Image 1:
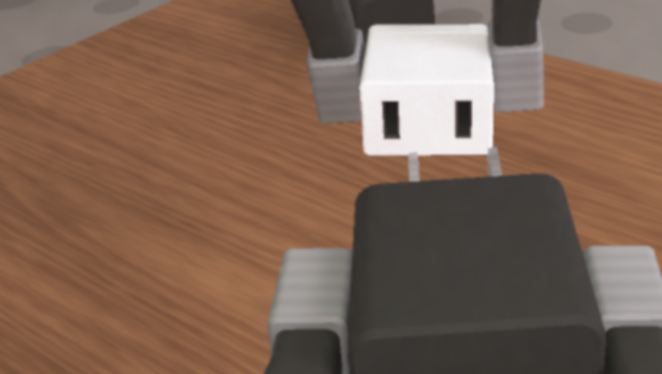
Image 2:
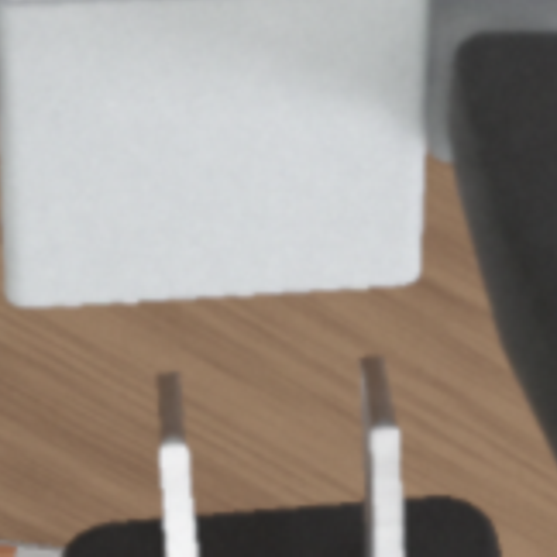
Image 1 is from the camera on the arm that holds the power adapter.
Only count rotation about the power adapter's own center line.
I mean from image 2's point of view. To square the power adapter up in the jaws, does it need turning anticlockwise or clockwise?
Anticlockwise
